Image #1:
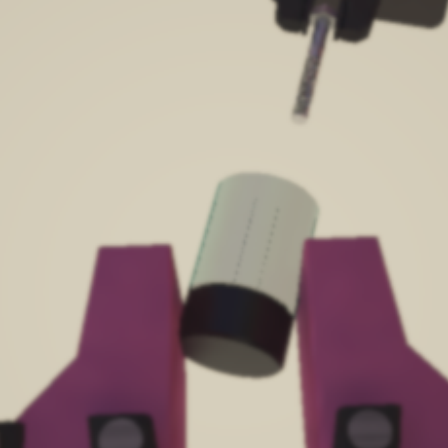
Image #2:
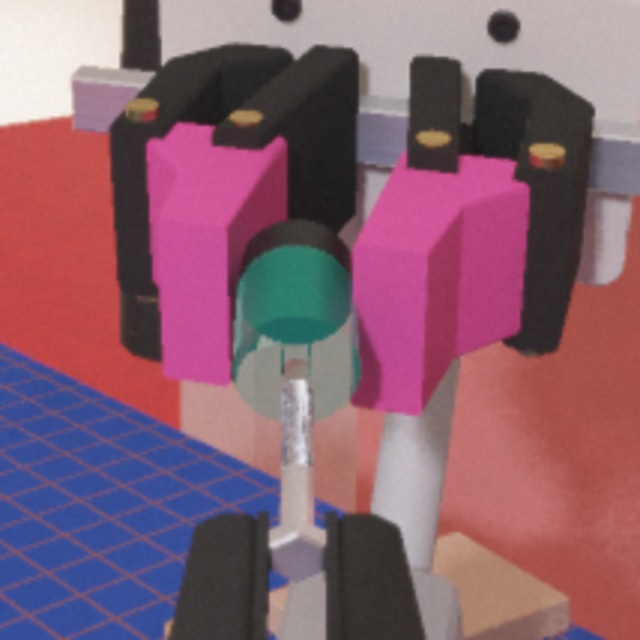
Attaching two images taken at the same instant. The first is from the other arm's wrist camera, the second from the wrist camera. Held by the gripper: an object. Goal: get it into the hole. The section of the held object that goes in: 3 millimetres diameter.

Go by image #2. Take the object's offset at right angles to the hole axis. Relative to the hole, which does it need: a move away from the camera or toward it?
away
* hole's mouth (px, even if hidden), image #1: [267, 202]
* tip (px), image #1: [298, 119]
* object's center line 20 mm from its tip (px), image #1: [320, 31]
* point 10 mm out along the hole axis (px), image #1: [281, 145]
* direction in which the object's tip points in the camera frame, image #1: [-0.23, 0.89, -0.39]
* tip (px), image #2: [297, 391]
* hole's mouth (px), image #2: [296, 371]
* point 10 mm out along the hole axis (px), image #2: [296, 421]
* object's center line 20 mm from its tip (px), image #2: [297, 526]
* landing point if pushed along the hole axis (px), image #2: [297, 257]
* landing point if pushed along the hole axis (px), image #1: [266, 251]
